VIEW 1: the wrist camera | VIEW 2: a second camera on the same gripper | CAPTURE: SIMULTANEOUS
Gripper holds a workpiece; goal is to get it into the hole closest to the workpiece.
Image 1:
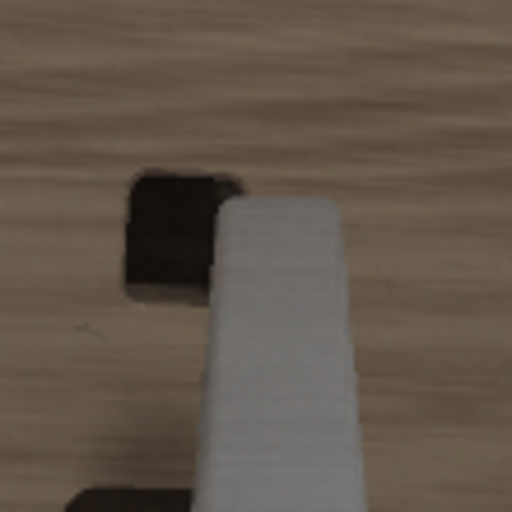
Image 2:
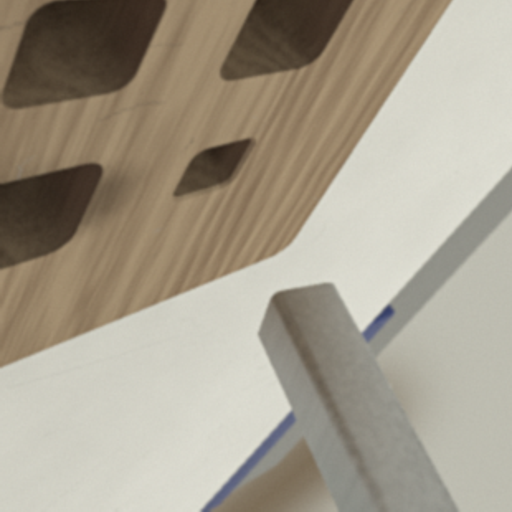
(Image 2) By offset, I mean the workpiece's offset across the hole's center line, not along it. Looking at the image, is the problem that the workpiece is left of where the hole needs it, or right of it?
It's left of it.

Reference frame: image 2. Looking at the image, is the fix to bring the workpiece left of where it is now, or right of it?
The fix is to bring it right.

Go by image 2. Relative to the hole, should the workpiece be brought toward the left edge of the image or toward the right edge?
It should be brought toward the right edge.

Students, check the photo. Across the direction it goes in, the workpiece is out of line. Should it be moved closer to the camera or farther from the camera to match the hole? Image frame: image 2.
Closer

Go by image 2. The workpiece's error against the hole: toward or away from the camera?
Away

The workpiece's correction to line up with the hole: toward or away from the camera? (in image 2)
Toward

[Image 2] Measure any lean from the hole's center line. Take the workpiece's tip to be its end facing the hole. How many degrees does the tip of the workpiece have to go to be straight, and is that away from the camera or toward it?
18°, toward the camera

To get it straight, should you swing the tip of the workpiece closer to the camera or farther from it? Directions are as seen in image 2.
closer

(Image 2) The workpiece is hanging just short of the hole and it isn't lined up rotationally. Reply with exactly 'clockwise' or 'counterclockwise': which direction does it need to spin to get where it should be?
clockwise

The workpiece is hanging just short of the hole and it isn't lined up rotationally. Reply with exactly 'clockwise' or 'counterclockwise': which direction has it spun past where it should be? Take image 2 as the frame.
counterclockwise

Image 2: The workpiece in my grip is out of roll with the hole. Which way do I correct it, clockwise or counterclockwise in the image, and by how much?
Clockwise, by 5°.

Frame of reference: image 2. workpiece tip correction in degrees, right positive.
-8
